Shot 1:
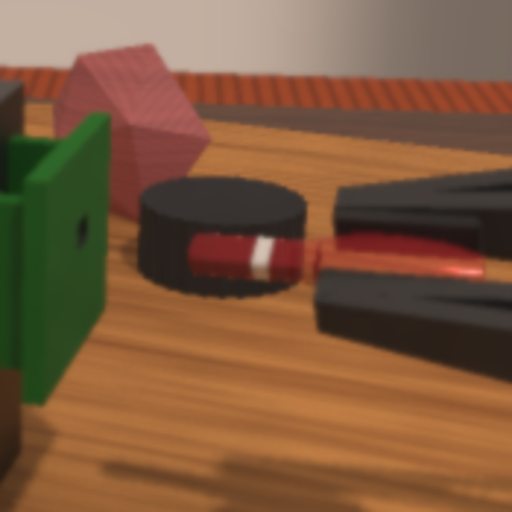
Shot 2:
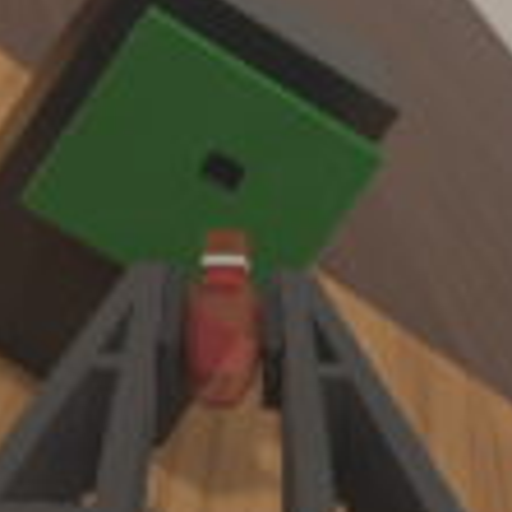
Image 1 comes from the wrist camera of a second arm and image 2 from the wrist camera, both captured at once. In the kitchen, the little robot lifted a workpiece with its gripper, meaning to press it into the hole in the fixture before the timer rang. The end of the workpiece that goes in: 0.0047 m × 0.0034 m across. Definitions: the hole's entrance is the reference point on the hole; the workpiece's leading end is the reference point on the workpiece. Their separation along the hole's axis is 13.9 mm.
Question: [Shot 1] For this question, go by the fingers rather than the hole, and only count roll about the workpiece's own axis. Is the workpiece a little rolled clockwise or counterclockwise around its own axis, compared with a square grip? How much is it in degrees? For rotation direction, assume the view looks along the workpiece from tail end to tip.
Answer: Unclear from this view: somewhere between 22° clockwise and 7° counterclockwise. I'd look again from closer, or from another side.
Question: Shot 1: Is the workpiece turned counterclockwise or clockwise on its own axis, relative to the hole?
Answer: counterclockwise
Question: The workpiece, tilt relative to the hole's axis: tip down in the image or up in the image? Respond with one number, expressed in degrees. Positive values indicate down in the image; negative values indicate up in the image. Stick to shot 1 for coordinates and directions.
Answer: 2
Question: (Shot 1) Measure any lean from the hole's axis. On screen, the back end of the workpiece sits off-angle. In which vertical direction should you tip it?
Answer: Down
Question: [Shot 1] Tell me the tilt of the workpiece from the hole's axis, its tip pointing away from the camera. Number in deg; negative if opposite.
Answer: 6
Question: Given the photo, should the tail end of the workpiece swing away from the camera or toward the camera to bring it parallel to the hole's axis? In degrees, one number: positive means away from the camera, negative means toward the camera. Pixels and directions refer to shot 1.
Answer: 6
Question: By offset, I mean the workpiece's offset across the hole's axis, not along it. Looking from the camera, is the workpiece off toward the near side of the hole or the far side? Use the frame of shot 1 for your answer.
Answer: Far side
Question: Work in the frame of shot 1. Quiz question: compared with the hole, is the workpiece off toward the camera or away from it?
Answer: Away from it
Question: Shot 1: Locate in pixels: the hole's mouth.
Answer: (82, 232)
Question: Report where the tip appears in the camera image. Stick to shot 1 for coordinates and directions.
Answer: (192, 253)
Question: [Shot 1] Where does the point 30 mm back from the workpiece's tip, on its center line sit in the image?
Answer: (438, 271)
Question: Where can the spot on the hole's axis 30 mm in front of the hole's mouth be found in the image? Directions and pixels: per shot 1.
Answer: (323, 255)
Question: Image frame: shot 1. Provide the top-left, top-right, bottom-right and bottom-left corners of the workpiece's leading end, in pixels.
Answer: (193, 234), (197, 249), (190, 272), (186, 258)
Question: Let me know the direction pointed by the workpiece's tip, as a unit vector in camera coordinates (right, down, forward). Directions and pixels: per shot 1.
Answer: [-0.93, -0.07, 0.35]
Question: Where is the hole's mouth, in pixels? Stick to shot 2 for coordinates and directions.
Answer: (222, 172)
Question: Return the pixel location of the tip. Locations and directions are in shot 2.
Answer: (224, 242)
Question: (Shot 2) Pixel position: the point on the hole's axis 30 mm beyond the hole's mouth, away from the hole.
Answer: (231, 300)
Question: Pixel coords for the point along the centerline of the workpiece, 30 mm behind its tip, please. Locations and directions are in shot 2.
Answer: (219, 364)
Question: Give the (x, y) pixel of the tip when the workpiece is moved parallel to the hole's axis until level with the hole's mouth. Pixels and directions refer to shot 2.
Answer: (220, 187)
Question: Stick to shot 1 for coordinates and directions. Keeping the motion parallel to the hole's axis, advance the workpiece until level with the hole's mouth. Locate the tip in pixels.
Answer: (83, 242)
